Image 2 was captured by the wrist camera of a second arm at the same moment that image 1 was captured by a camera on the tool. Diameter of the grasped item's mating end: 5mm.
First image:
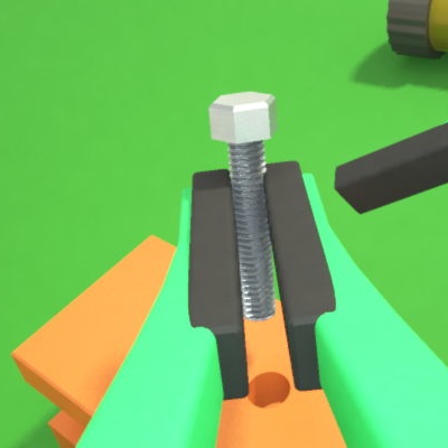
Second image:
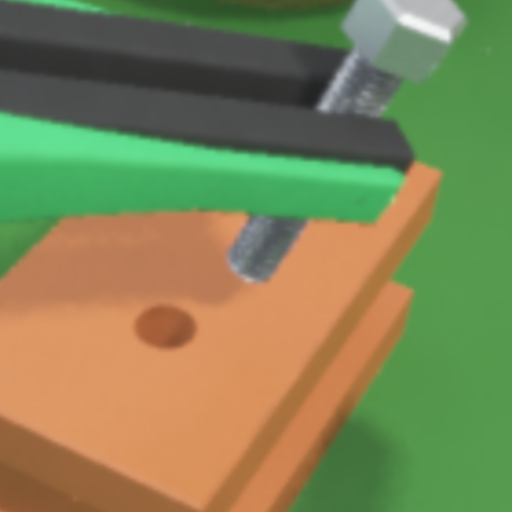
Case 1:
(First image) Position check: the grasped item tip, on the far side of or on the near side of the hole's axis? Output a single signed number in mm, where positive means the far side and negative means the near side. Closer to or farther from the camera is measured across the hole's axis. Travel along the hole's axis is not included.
7.6
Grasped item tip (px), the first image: [258, 313]
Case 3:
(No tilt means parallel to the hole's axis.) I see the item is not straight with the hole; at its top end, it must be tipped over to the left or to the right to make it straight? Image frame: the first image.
It must be tipped to the left.
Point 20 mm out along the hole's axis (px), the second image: [175, 159]
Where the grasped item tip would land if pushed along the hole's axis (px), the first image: [267, 345]
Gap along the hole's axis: 6.8 mm
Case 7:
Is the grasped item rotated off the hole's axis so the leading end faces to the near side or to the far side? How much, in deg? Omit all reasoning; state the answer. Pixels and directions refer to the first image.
Near side, 18 degrees
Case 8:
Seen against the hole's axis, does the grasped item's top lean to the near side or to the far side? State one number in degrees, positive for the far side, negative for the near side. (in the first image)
18
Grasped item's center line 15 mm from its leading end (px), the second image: [324, 148]
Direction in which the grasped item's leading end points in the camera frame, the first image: [0.08, 0.95, 0.31]
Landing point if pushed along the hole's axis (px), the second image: [243, 318]
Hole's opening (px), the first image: [268, 389]
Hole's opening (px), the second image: [165, 327]
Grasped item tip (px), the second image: [249, 265]
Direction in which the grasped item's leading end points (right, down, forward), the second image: [-0.40, 0.62, 0.67]
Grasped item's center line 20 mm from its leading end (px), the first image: [248, 178]
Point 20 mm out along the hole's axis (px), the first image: [240, 288]
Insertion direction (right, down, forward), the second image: [-0.05, 0.70, 0.71]
